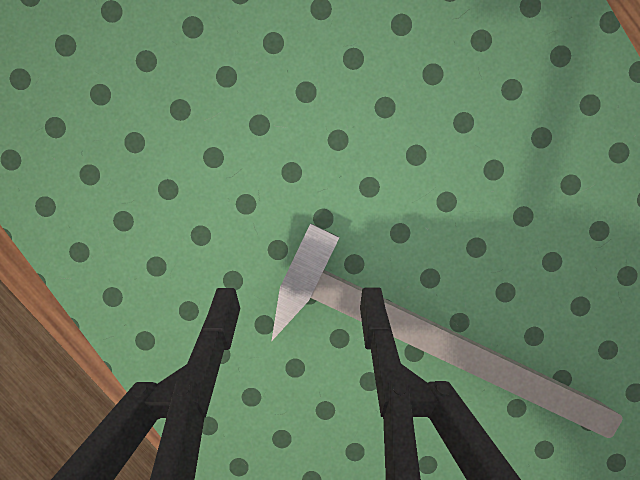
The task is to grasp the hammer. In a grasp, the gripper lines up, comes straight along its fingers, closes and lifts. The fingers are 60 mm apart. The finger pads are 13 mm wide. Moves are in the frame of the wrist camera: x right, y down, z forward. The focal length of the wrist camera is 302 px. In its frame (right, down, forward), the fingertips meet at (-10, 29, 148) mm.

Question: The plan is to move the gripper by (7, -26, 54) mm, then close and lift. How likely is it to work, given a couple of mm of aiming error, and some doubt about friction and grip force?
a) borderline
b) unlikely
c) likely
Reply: c

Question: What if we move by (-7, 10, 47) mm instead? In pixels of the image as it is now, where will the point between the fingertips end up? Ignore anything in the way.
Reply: (293, 300)

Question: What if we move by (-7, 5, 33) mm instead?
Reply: (291, 296)

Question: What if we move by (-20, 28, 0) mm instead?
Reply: (258, 354)
